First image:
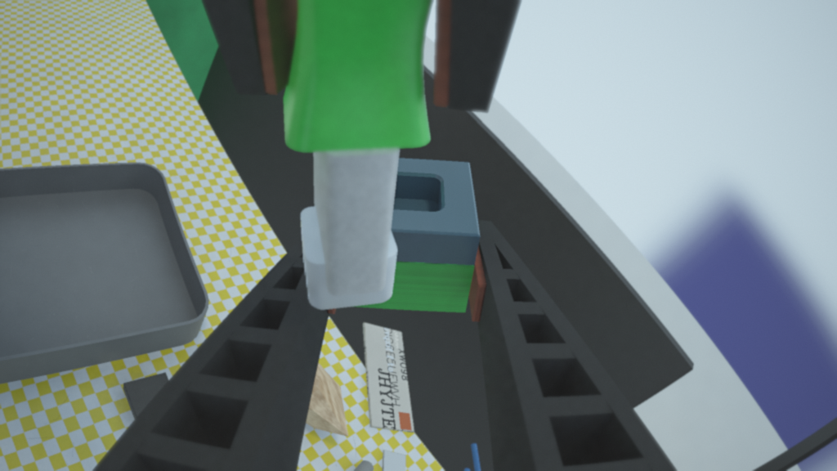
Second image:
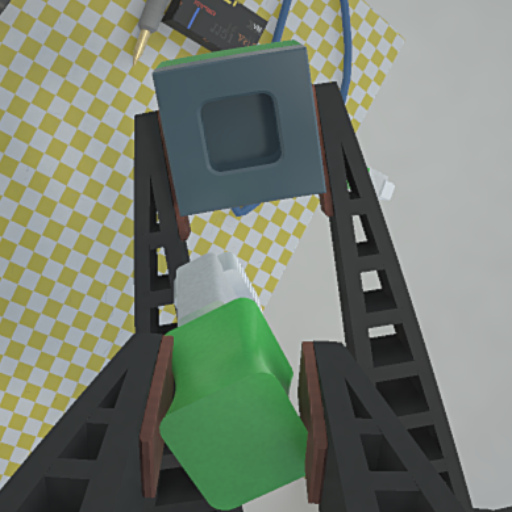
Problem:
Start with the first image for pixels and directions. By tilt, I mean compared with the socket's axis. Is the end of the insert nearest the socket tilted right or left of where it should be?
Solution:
left
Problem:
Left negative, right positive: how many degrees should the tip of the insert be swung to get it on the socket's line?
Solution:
3.5°
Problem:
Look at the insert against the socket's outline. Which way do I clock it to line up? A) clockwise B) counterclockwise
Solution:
A
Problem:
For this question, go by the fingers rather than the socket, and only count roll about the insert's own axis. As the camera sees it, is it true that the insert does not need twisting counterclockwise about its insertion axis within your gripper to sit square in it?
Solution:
Yes
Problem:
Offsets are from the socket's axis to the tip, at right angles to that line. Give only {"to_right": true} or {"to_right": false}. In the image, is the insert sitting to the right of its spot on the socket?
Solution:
{"to_right": false}
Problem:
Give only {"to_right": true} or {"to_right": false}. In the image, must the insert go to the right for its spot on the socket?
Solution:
{"to_right": true}
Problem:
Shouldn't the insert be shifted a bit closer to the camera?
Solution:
No
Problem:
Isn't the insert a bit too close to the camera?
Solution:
Yes
